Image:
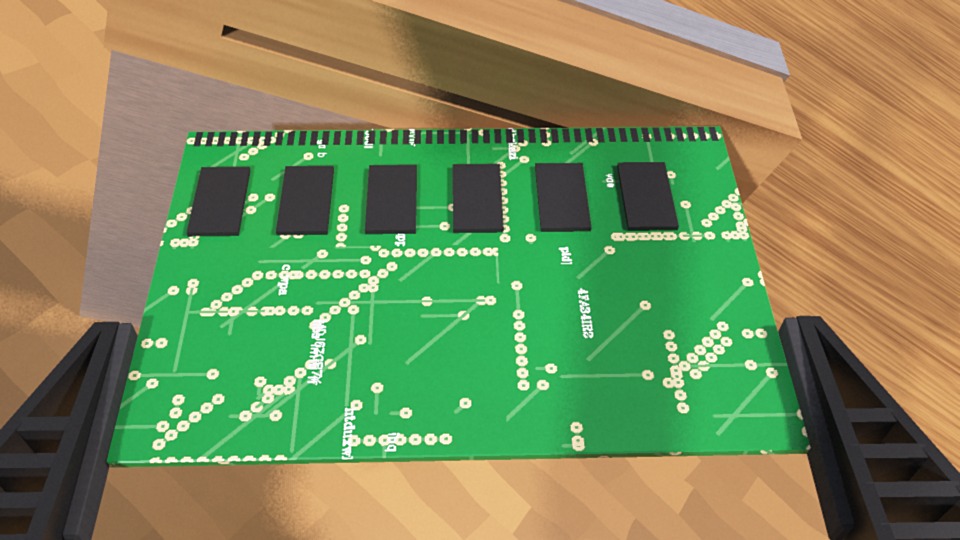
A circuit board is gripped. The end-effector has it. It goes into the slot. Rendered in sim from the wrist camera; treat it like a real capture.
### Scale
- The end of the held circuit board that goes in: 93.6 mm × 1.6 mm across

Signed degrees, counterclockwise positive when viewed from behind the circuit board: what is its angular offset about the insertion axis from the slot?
+22

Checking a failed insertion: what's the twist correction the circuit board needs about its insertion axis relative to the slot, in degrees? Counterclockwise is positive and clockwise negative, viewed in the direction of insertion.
-22°

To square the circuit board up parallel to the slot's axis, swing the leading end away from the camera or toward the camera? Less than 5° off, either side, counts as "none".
none

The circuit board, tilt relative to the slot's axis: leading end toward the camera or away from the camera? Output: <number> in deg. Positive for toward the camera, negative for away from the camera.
-1

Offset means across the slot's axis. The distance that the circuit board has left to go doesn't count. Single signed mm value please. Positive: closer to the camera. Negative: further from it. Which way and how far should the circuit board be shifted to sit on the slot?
2.4

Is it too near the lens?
No

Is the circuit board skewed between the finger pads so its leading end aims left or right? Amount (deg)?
left, 1°
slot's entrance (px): (493, 111)
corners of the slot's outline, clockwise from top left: (231, 26), (718, 172), (710, 182), (228, 40)
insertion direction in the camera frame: [-0.02, -0.79, 0.62]
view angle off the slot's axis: 42°
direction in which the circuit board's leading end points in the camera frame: [-0.03, -0.78, 0.63]
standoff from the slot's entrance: 2.3 mm
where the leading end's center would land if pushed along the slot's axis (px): (456, 122)
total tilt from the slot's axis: 1°
